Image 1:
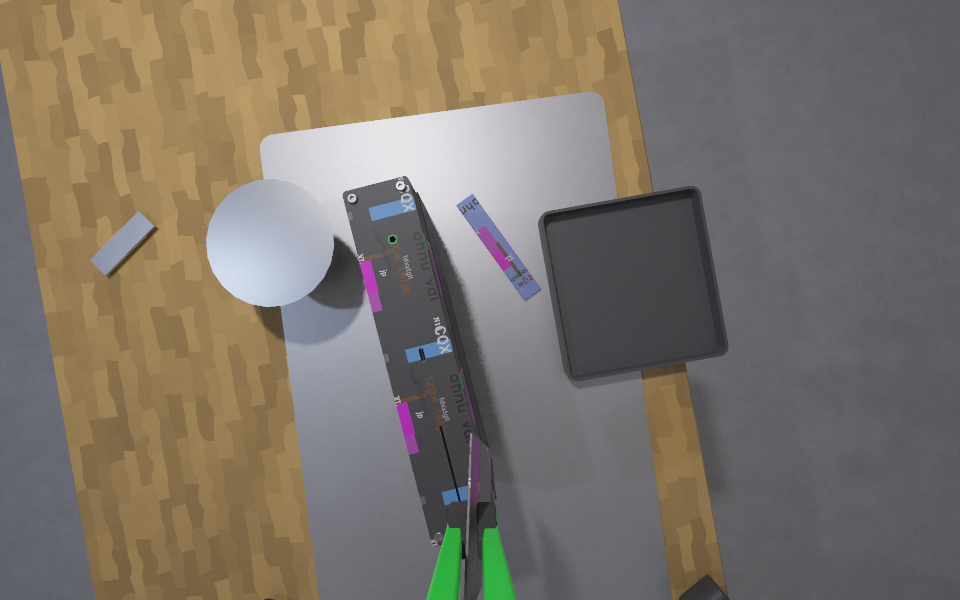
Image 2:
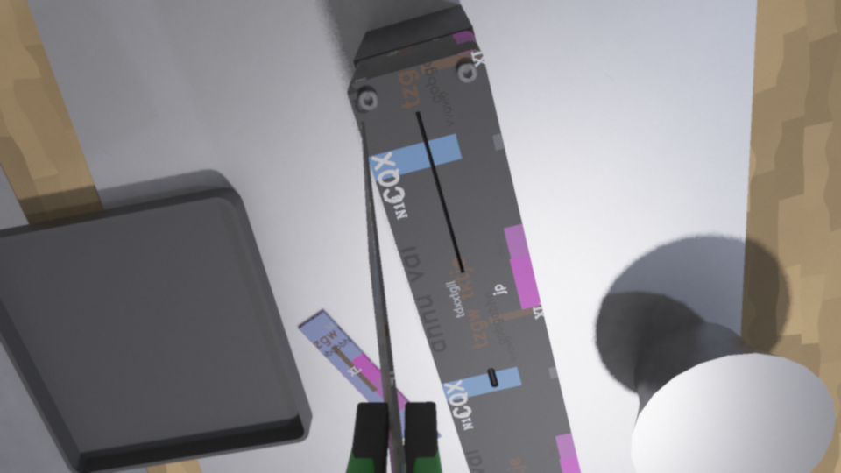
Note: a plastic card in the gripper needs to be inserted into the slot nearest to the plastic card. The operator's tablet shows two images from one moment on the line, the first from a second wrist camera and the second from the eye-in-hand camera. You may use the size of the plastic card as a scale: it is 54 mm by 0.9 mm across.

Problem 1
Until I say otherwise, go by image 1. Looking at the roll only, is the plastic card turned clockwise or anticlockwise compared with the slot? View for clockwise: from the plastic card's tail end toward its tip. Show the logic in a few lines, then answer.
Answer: Across its tip, its midline runs from (488, 563) to (490, 453)
Matched to the slot, that would run from (502, 562) to (478, 454)
So it's rolled about 15° clockwise
Final answer: clockwise

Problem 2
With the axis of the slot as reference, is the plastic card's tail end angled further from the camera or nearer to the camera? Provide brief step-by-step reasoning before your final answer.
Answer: Tip at (489, 505)
50 mm back along its center line: (479, 512)
If it were straight, that would be at (494, 573)
The difference has a component of 52.5 px nearer to the camera
At about 2.5 px/mm, that's 52.5 / 2.5 = 21.0 mm
Its tail end leans asin(21.0 / 50) = 25° that way, so its tip points further from the camera
Final answer: nearer

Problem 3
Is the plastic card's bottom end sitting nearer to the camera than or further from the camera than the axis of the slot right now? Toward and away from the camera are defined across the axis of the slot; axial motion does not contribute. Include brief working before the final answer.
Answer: Image 1: tip at (489, 505), slot at (452, 471)
Image 2: tip at (366, 197), slot at (441, 196)
Let g be the gap along the axis, d the offset away from image 1's camera, and s the offset to the right in image 1
s ≈ 21.2 mm
In image 1 it looks 13.7 mm out along the axis: 0.41 g + 0.91 d - 0.1 s = 13.7
In image 2 it looks -1.6 mm out along the axis: 0.37 g - 0.93 d - 0.1 s = -1.6
Solving: g = 21.2 mm, d = 7.9 mm
Final answer: further

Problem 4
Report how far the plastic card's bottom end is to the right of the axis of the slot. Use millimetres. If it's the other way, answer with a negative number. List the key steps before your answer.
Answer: Tip at (489, 505), slot at (452, 471)
Gap along the axis ≈ 21.2 mm
Pushed straight in, it lands at (488, 485)
Its miss has a component of 36.4 px to the right
Scale that way ≈ 1.72 px/mm
Offset = 36.4 / 1.72 = 21.2 mm
Final answer: 21.2

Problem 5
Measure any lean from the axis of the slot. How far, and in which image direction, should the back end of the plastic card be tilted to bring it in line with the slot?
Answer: 7° to the right

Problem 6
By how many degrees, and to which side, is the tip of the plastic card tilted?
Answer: 7° to the right
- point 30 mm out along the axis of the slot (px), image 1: (448, 498)
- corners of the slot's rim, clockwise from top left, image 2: (416, 115), (420, 114), (464, 269), (460, 270)
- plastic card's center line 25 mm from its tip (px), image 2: (374, 270)
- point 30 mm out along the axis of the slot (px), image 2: (445, 237)
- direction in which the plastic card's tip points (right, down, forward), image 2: [-0.13, -0.76, 0.64]
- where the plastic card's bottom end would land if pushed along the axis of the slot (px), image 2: (371, 171)

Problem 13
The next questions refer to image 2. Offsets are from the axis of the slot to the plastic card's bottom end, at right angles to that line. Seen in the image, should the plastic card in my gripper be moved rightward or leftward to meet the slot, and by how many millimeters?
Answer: Rightward, 21.4 mm

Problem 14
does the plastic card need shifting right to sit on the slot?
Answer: yes

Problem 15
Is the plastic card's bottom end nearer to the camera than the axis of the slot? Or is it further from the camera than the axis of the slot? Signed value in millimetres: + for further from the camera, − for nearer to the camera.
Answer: -7.1
